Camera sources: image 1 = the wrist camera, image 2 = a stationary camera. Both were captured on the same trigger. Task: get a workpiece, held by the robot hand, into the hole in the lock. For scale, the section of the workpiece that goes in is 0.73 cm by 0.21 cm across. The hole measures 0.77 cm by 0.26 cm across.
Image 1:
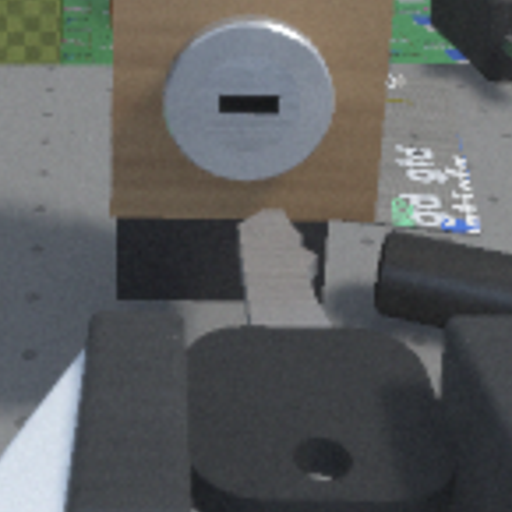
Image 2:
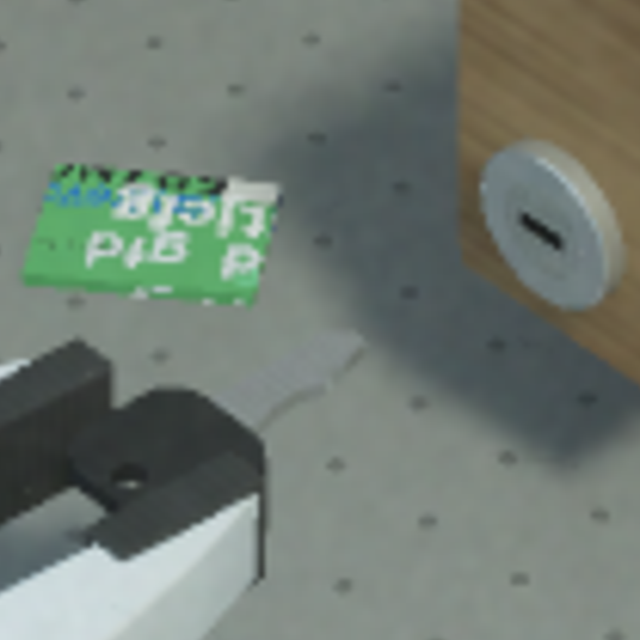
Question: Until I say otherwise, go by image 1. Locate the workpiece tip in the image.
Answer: (272, 219)

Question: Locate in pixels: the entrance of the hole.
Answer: (249, 104)

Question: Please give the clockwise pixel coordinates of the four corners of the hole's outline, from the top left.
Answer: (219, 94), (279, 95), (278, 114), (218, 113)

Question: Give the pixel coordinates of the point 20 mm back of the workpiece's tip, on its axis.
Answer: (295, 340)

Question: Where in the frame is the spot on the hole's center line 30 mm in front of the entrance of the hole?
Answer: (271, 220)

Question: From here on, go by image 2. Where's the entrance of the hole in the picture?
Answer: (541, 231)

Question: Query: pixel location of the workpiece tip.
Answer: (360, 343)

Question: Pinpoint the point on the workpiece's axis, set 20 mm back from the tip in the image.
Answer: (231, 422)

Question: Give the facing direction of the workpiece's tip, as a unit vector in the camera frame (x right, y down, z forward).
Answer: [0.67, -0.52, 0.53]

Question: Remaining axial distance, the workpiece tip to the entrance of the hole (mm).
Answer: 30.0 mm

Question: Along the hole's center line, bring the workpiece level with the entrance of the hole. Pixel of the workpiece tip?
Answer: (541, 230)

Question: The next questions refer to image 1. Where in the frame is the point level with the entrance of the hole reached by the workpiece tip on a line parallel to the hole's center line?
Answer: (249, 103)
